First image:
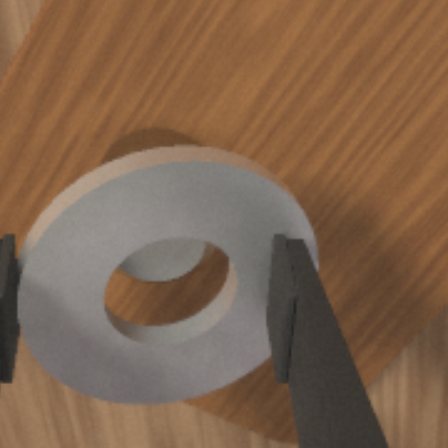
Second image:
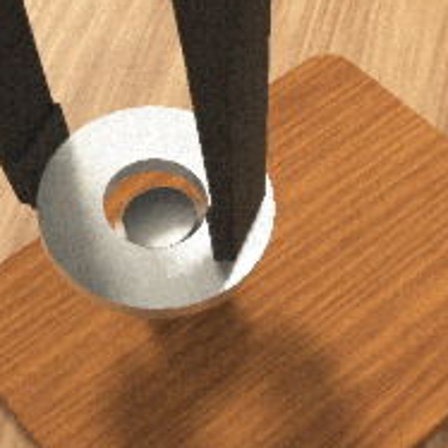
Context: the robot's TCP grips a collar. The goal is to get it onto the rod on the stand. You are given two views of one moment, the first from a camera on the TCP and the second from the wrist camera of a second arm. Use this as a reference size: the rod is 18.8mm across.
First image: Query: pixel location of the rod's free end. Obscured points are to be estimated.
[157, 243]
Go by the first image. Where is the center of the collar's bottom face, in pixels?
[164, 274]
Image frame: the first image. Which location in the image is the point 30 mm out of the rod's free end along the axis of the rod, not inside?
[160, 380]
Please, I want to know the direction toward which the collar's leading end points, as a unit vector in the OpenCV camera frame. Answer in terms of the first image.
[-0.20, -0.56, 0.80]
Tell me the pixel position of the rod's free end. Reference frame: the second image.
[159, 216]
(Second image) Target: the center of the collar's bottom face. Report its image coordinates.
[155, 214]
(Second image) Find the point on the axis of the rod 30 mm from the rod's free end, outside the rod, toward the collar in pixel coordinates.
[133, 114]
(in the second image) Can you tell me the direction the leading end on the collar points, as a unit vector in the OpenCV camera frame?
[-0.16, 0.54, 0.83]
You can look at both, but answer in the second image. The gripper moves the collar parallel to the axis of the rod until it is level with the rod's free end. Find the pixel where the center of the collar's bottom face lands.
[158, 228]
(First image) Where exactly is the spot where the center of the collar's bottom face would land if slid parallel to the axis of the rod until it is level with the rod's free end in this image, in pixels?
[163, 256]
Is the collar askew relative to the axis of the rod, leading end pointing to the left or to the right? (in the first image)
left
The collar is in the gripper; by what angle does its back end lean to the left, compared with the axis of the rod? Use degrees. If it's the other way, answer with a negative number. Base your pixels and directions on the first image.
-11
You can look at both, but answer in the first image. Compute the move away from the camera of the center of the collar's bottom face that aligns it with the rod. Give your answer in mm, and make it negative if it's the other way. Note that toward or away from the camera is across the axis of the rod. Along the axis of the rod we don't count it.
-2.7
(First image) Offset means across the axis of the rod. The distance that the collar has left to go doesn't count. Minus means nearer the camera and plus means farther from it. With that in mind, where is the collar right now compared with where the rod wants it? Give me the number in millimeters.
+2.7 mm
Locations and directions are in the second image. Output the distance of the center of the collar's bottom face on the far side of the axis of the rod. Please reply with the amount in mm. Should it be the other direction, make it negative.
-2.7
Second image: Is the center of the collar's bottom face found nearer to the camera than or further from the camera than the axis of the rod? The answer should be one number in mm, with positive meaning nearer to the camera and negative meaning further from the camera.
2.7
